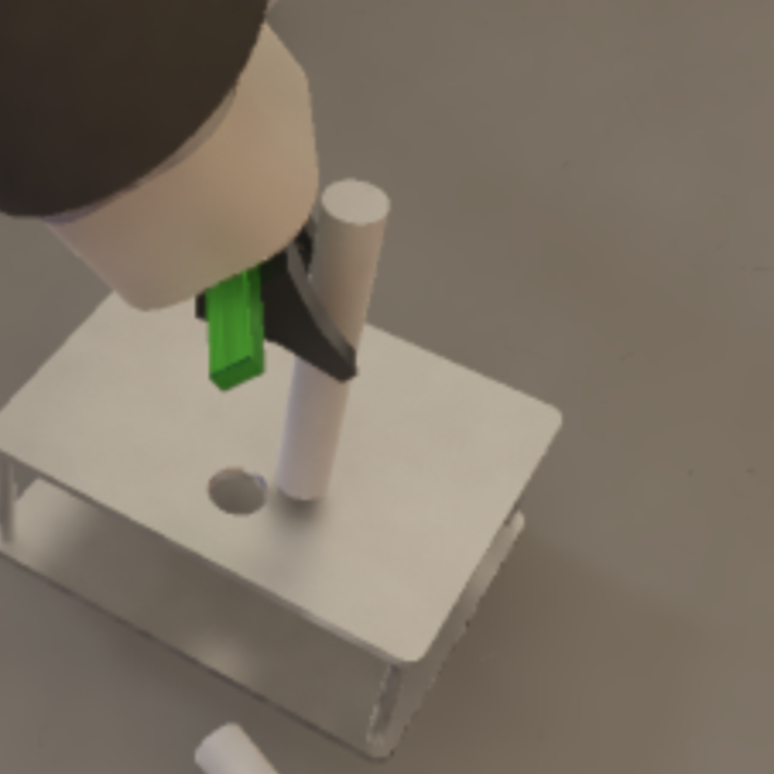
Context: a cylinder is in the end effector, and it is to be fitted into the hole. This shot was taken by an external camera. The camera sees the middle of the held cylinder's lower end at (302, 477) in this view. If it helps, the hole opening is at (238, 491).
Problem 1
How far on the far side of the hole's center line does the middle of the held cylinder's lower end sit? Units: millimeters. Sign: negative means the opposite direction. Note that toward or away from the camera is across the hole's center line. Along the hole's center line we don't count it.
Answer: +4.2
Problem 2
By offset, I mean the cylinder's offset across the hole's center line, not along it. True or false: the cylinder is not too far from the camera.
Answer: False
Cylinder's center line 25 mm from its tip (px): (314, 415)
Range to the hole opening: 41.1 cm
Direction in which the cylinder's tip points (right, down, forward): [-0.03, 0.68, 0.74]
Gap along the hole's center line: 5.0 mm
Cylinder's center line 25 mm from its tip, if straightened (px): (314, 415)
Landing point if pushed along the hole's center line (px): (300, 489)
